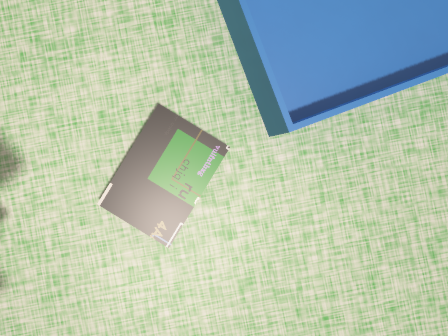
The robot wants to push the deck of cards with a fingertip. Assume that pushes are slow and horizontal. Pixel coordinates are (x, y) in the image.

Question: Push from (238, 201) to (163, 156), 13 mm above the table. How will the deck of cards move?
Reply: It slides, and turns counterclockwise by about 25° (seen from above).

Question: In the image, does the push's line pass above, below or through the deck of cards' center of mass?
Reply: Above it

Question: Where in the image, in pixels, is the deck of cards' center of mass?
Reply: (163, 175)

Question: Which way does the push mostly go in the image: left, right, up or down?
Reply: left
